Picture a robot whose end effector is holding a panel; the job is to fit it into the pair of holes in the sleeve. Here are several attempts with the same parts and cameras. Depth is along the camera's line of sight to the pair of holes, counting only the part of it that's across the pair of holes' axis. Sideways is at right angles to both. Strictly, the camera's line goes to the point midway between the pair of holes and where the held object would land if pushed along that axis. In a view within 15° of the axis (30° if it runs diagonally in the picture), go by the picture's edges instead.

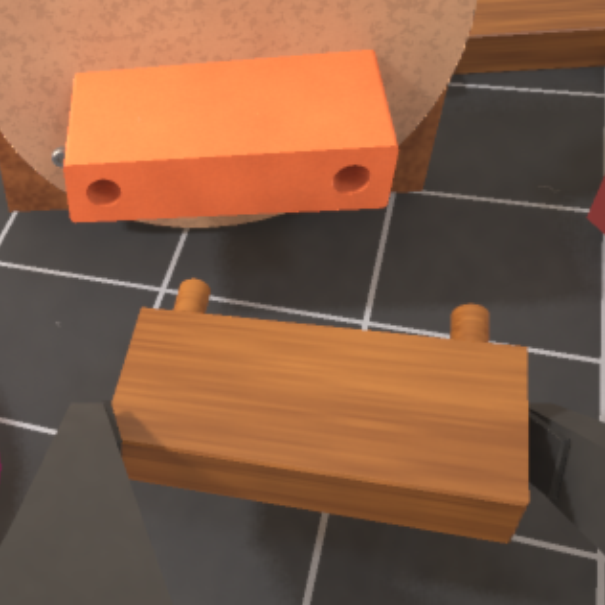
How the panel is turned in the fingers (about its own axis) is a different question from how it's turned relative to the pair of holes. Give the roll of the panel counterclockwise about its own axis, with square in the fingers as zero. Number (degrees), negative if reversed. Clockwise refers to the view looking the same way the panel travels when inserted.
12
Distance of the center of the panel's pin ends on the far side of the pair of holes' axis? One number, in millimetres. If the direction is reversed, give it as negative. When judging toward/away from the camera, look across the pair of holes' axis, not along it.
8.5
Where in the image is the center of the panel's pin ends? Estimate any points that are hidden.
(326, 299)

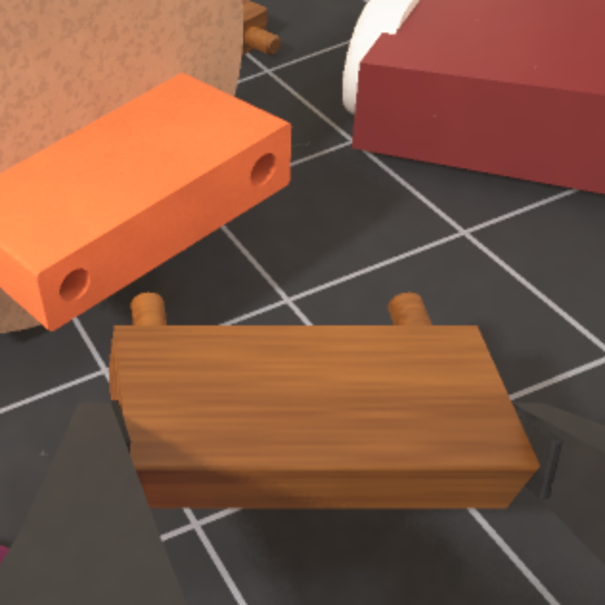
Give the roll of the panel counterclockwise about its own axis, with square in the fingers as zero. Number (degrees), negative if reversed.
0
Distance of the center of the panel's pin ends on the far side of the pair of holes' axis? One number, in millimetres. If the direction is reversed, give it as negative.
7.9
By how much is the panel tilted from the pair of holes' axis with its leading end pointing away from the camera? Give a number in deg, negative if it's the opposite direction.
20
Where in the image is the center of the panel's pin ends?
(275, 301)

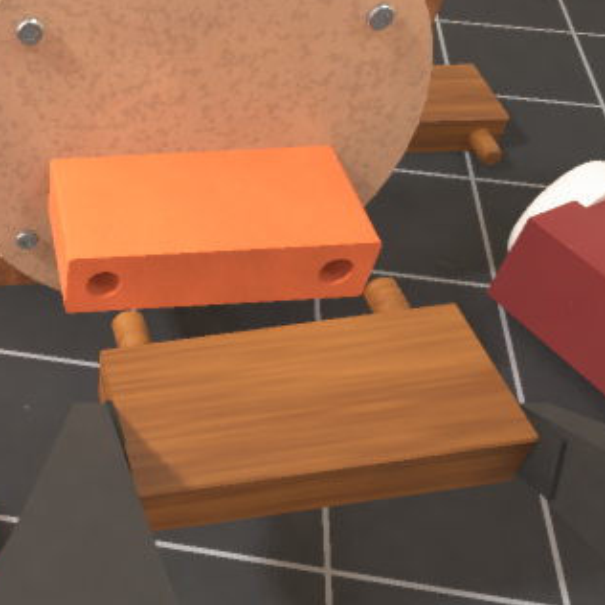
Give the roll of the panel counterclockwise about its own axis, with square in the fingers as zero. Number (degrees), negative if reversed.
3
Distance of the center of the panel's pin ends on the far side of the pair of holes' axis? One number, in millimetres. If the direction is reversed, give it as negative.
-5.6
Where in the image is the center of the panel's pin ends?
(253, 302)

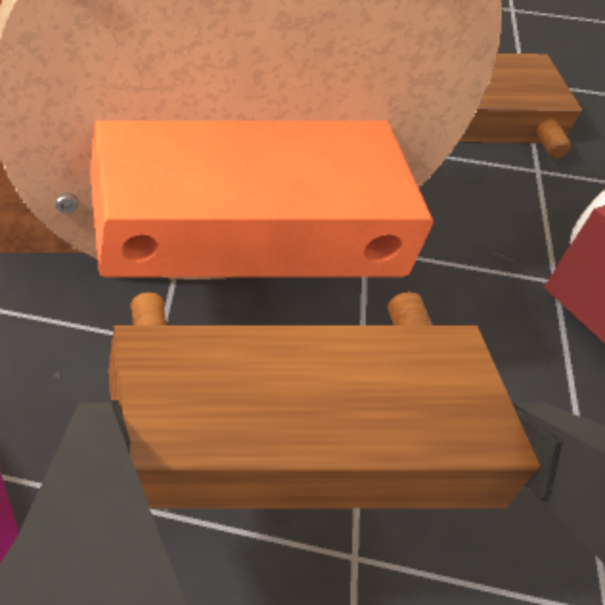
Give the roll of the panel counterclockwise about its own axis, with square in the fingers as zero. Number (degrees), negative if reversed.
0
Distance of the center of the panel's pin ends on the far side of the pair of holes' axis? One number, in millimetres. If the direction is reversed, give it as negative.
0.0
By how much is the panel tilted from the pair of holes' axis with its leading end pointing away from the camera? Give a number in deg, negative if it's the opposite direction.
0
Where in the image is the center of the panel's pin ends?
(275, 301)

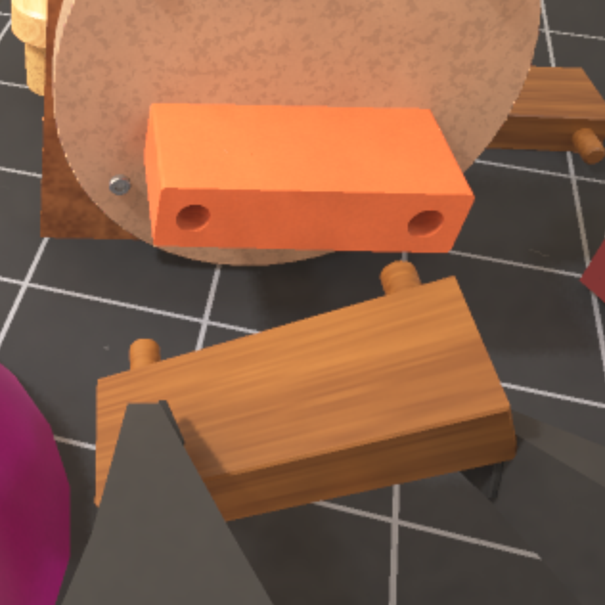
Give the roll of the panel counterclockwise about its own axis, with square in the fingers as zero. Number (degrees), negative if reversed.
27
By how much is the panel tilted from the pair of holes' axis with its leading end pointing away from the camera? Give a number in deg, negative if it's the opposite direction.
4
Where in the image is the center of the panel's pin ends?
(264, 311)

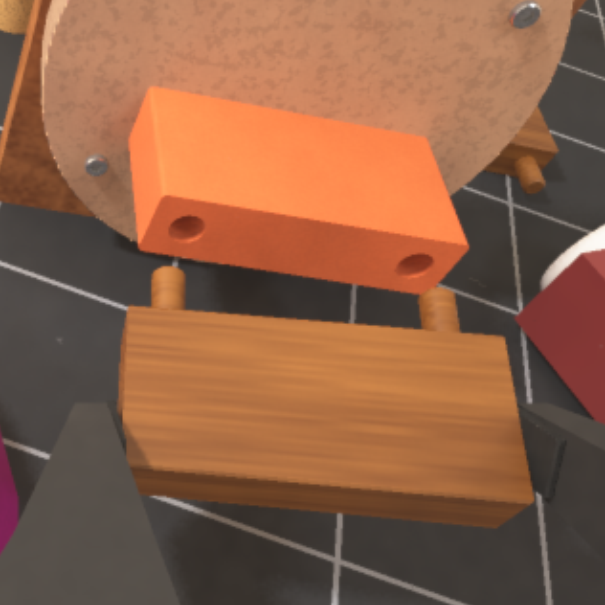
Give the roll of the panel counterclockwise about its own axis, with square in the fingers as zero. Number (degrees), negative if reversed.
0
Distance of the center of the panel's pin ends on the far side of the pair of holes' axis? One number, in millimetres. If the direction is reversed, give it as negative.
-6.3
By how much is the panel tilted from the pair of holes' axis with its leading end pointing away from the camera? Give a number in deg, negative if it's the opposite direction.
-5
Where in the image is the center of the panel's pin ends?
(301, 283)
